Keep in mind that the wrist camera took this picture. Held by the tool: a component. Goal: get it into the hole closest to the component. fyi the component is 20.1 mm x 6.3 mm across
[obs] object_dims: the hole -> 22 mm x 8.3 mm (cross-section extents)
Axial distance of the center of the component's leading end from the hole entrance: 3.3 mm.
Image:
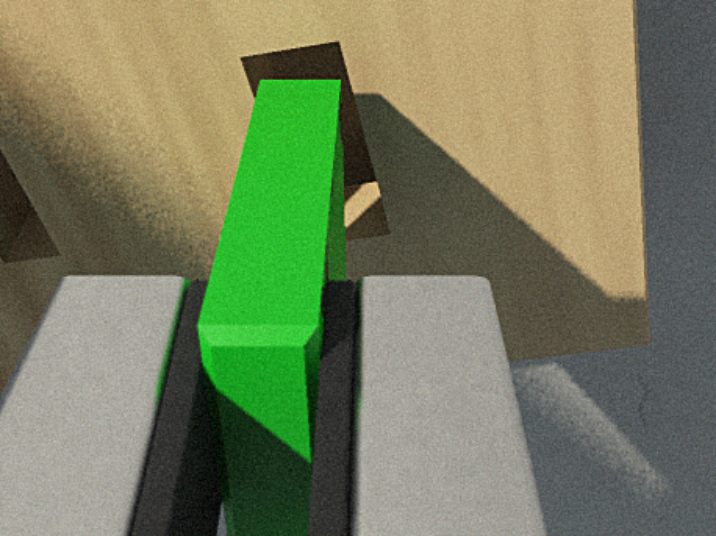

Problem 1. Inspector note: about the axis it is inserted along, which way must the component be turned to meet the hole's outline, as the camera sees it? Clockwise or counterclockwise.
counterclockwise
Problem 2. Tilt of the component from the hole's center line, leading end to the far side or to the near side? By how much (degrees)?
6° to the far side
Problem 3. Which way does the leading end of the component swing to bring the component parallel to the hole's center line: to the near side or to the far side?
Near side
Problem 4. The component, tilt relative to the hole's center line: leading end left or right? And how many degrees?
1° right
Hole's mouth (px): (320, 152)
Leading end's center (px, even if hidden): (306, 178)
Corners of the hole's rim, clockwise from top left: (239, 57), (339, 40), (391, 234), (305, 246)
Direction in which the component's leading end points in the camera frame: [0.00, -0.48, 0.88]
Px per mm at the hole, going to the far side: 8.8
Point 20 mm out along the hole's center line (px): (303, 338)
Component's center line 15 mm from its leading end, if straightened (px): (291, 319)
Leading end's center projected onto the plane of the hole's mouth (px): (309, 153)
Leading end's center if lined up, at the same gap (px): (318, 177)
